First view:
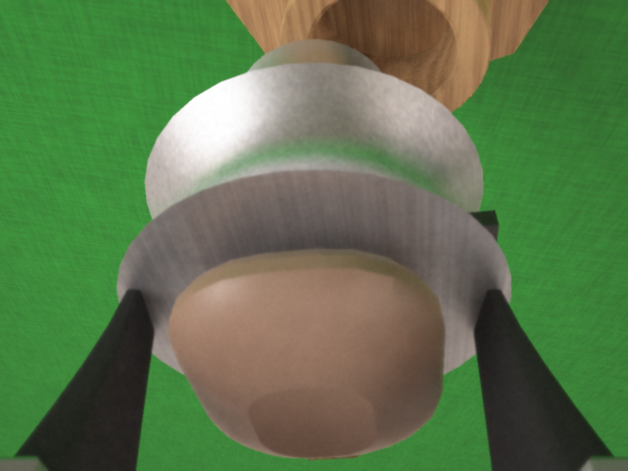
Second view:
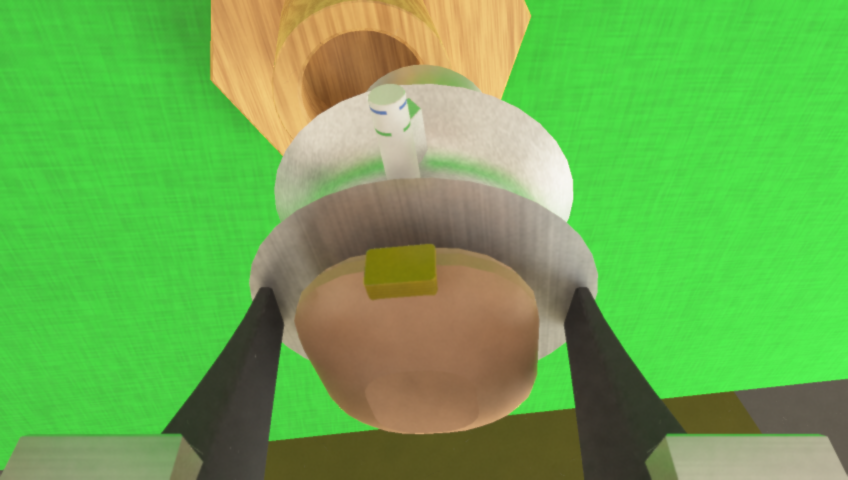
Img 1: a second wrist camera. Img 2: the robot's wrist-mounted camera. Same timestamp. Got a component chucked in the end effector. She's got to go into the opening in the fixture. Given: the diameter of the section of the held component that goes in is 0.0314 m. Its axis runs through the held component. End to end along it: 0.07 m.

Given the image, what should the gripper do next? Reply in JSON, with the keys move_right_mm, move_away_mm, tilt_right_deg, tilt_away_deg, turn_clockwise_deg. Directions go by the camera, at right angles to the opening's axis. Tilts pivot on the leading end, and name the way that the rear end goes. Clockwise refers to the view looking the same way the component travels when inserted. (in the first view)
{"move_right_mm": 12.6, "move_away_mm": -1.4, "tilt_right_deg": -8, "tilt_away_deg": 8, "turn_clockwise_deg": 0}
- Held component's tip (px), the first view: (314, 104)
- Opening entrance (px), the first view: (382, 56)
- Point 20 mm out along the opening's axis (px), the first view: (373, 120)
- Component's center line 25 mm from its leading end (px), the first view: (314, 187)
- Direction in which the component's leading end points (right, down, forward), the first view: [0.00, -0.74, 0.67]
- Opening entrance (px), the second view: (365, 94)
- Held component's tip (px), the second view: (423, 122)
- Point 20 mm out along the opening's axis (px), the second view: (371, 134)
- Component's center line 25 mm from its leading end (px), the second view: (423, 195)
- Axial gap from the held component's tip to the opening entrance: 16.8 mm
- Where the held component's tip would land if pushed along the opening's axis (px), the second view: (414, 90)
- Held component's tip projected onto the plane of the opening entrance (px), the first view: (325, 51)
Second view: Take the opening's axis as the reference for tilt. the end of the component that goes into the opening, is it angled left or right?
right
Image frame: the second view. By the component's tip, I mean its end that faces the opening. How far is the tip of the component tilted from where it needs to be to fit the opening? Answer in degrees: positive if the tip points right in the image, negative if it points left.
+9.5°
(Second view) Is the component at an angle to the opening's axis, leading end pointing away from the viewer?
No
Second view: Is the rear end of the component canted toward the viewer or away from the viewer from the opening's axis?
Away
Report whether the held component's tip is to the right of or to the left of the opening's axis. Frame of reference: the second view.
Right
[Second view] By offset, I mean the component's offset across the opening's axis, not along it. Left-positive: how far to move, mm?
12.5 mm
